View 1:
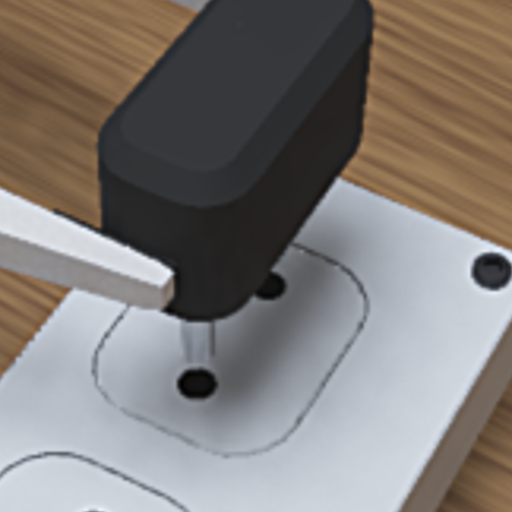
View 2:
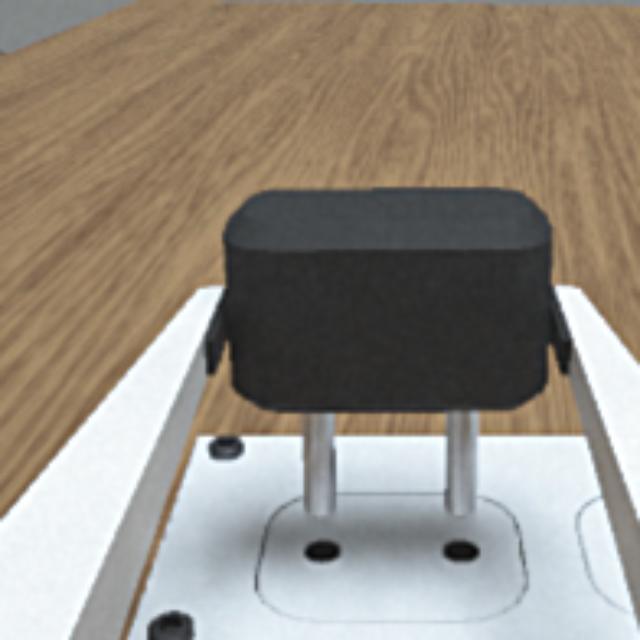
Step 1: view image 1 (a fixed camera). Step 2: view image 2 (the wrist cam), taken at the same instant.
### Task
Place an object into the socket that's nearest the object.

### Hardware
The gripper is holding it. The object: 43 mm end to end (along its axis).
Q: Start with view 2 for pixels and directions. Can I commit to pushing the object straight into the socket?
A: Yes. It's lined up and straight, so guide it straight in.

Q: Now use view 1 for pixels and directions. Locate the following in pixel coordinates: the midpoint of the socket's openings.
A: (233, 333)

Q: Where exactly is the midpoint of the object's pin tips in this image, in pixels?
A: (234, 302)

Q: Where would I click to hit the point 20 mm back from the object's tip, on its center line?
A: (237, 199)

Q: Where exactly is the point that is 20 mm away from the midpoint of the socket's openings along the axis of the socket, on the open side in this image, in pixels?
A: (235, 235)

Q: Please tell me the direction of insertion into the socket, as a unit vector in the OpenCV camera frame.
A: [-0.08, 0.62, 0.78]

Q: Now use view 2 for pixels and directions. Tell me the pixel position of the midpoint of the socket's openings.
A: (391, 551)

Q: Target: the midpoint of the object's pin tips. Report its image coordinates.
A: (390, 509)

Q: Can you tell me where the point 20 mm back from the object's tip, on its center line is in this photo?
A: (389, 375)

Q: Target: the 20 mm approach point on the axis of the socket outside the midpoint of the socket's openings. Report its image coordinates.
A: (391, 421)

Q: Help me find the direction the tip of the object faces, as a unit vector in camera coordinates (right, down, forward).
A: [0.00, 0.95, 0.30]

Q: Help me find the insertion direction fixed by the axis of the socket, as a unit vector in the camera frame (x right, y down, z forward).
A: [0.00, 0.95, 0.30]

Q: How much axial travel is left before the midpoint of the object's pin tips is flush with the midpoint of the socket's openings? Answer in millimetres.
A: 7 mm

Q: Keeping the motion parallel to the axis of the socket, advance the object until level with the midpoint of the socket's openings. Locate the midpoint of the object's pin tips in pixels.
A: (391, 551)

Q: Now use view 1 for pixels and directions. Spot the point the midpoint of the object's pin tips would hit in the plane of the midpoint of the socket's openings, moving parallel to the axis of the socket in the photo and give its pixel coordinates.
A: (233, 332)
